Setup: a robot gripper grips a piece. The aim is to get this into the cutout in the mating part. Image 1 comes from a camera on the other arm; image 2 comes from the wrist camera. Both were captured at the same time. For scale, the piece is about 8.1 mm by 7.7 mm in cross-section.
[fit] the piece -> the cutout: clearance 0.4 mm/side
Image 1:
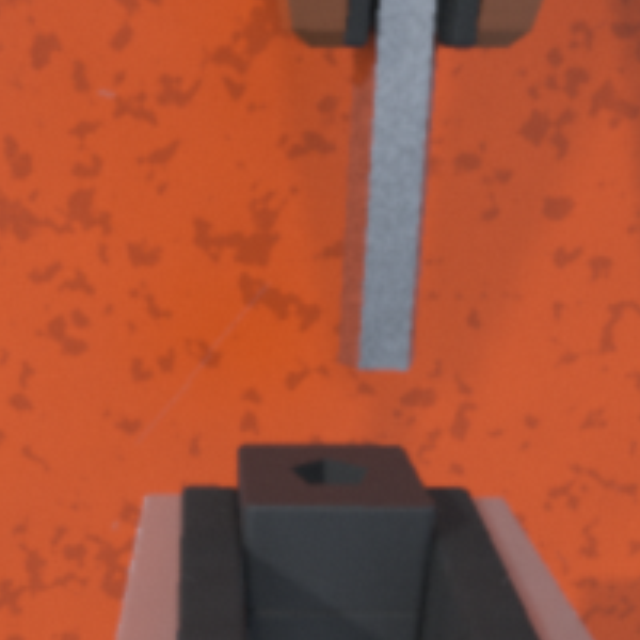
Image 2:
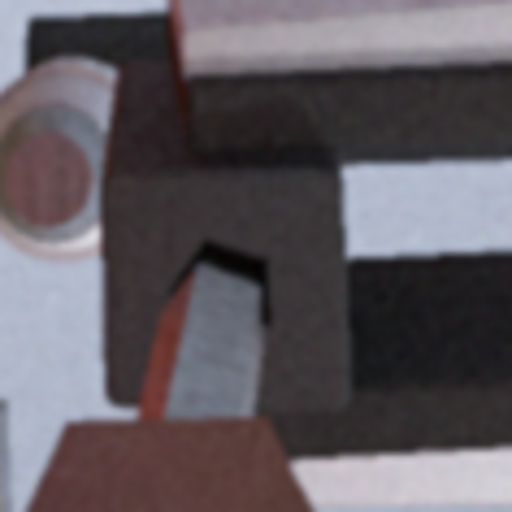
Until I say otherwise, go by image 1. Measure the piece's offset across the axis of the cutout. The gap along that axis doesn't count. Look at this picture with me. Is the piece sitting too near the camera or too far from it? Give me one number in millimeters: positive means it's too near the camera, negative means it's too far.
-1 mm
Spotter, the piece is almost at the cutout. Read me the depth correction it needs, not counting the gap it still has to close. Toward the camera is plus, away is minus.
+1 mm
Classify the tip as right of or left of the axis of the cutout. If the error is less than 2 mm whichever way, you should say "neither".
right
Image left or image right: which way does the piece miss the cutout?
Image right
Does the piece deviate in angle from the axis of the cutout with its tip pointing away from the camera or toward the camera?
toward
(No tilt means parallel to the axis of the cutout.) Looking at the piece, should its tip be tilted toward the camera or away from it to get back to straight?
away
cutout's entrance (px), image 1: (330, 472)
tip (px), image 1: (377, 365)
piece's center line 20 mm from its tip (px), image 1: (390, 162)
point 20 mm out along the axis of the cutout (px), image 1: (342, 288)
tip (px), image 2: (216, 317)
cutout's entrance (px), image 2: (224, 292)
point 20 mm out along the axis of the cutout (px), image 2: (224, 435)
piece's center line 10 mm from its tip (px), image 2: (202, 391)
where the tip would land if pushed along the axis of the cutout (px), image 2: (217, 240)
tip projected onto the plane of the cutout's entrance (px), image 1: (368, 471)
